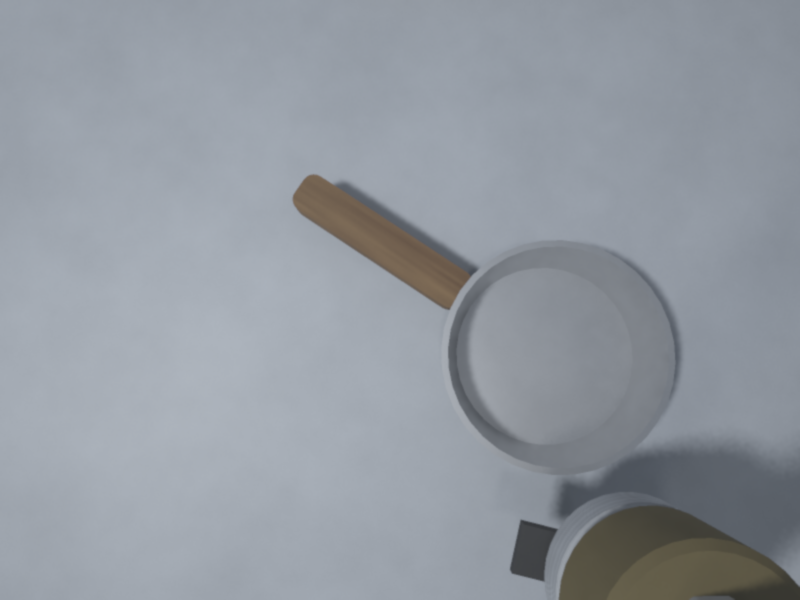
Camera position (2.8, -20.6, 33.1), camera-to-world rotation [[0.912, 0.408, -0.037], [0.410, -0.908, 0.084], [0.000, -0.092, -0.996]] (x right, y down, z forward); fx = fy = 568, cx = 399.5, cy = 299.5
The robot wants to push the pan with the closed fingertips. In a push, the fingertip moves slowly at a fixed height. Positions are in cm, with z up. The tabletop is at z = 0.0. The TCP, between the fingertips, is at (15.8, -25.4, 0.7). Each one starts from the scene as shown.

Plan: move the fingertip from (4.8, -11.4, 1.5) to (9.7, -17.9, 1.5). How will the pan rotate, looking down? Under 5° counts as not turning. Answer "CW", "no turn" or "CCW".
no turn

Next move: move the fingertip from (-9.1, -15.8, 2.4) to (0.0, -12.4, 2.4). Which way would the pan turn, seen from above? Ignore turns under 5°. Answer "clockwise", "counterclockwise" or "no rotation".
clockwise

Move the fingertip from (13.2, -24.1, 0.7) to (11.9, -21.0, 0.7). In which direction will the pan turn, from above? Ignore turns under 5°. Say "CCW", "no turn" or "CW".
no turn

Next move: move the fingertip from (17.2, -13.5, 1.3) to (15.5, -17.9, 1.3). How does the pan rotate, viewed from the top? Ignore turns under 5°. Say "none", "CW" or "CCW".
CW

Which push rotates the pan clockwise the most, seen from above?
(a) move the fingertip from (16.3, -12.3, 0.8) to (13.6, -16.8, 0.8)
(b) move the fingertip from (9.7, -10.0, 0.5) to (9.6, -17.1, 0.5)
(a)

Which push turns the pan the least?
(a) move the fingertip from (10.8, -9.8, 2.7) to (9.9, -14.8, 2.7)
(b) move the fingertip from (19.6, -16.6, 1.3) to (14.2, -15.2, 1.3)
(a)

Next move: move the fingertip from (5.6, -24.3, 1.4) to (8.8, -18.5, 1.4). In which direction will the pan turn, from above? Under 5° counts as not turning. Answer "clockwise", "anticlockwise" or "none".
none
